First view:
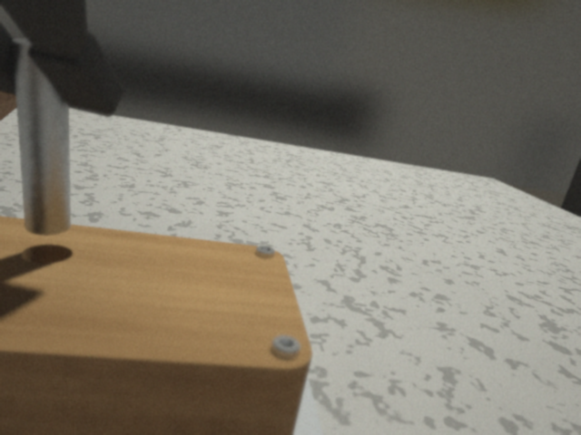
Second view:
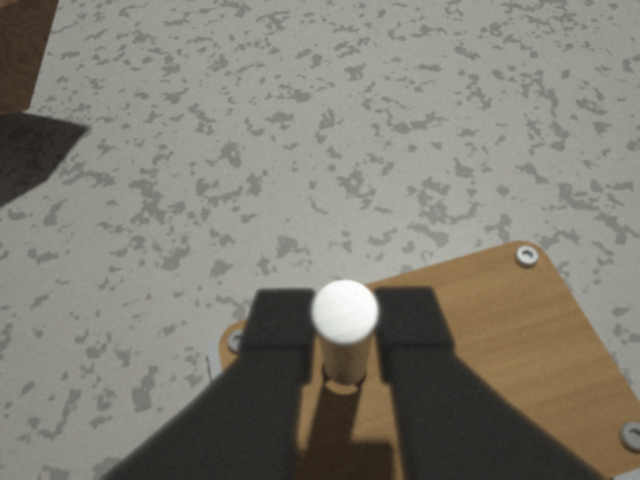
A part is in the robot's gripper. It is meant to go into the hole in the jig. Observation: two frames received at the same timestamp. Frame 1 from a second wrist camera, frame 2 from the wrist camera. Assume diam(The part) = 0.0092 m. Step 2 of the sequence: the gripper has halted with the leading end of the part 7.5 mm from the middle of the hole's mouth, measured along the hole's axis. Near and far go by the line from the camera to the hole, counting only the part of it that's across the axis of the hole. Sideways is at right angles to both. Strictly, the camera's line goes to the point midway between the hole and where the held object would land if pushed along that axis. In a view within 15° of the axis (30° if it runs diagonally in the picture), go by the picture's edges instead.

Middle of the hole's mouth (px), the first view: (47, 253)
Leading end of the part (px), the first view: (48, 225)
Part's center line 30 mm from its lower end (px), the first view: (42, 92)
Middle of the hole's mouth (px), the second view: (343, 370)
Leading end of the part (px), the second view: (345, 364)
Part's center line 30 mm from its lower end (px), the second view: (344, 327)
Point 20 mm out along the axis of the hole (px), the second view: (340, 340)
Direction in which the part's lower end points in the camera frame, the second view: [0.05, 0.43, 0.90]
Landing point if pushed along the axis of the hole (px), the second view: (346, 374)
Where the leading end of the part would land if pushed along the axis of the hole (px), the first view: (47, 255)

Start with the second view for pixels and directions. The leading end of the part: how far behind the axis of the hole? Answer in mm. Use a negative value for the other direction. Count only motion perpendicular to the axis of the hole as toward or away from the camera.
-0.8

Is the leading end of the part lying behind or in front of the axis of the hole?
In front

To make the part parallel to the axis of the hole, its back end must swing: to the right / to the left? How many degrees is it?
Left, 1 degree

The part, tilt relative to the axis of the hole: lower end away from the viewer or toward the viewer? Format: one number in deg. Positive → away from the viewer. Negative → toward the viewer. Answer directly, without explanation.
7

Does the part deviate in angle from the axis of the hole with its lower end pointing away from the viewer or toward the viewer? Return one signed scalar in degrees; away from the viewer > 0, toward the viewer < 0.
7
